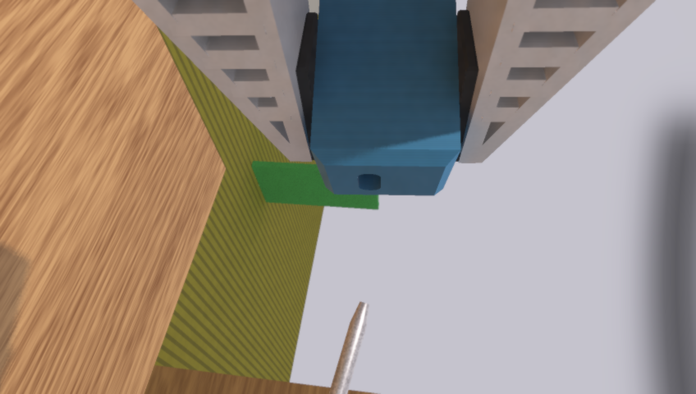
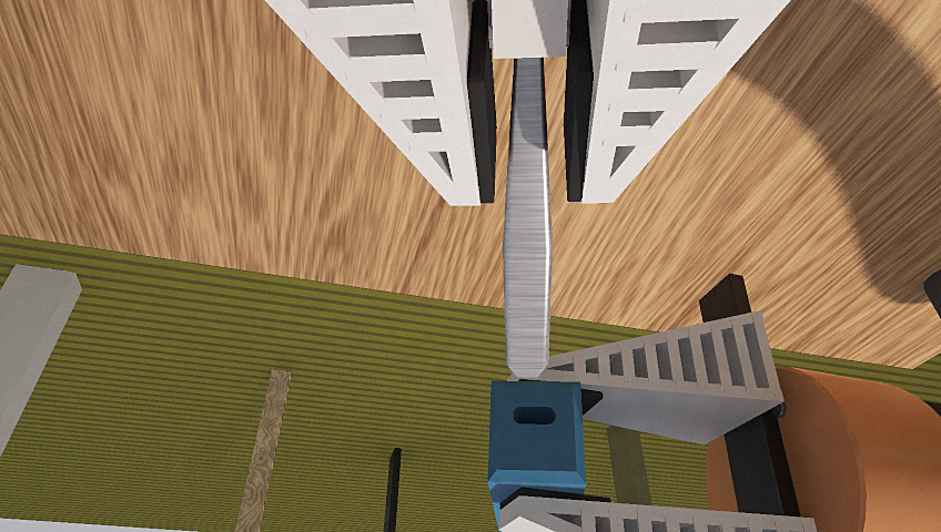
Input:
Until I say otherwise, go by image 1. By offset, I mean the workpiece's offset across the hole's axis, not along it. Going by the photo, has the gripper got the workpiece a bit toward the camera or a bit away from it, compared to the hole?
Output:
A bit away from the camera, 1.5 mm.
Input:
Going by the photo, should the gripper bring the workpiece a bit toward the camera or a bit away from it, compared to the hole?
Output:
A bit toward the camera, 1.5 mm.
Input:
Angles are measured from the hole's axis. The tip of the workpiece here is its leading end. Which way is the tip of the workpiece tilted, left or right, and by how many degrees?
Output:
Right, 15 degrees
